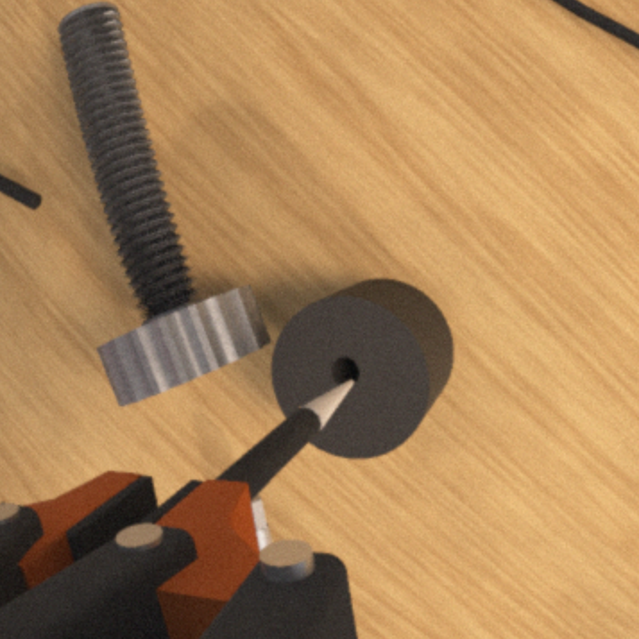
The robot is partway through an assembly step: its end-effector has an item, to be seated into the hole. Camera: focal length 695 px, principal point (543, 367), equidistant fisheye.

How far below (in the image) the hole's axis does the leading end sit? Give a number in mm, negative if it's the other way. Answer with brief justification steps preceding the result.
Leading end at (351, 382), hole at (345, 371)
Gap along the axis ≈ 21.2 mm
Pushed straight in, it lands at (379, 358)
Its miss has a component of 14.2 px up in the image
Scale that way ≈ 4.0 px/mm
Offset = 14.2 / 4.0 = 3.6 mm
=> -3.6
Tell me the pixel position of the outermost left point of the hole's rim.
(330, 371)
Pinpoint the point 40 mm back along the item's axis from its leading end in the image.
(275, 450)
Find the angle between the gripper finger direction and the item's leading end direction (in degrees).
0 degrees
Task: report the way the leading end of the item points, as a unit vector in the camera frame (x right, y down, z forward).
[0.05, -0.25, 0.97]
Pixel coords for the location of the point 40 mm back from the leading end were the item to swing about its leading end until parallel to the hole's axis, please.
(273, 450)
